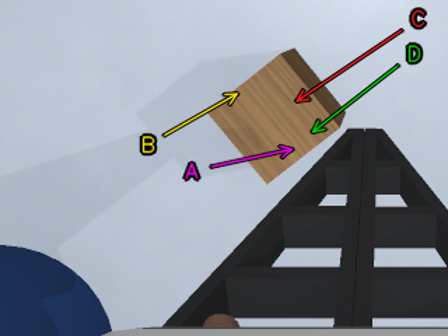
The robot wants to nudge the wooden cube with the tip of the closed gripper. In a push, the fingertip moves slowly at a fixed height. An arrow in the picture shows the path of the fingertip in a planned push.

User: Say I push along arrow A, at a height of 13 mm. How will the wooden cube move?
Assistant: It slides, and turns counterclockwise by about 40° (seen from above).
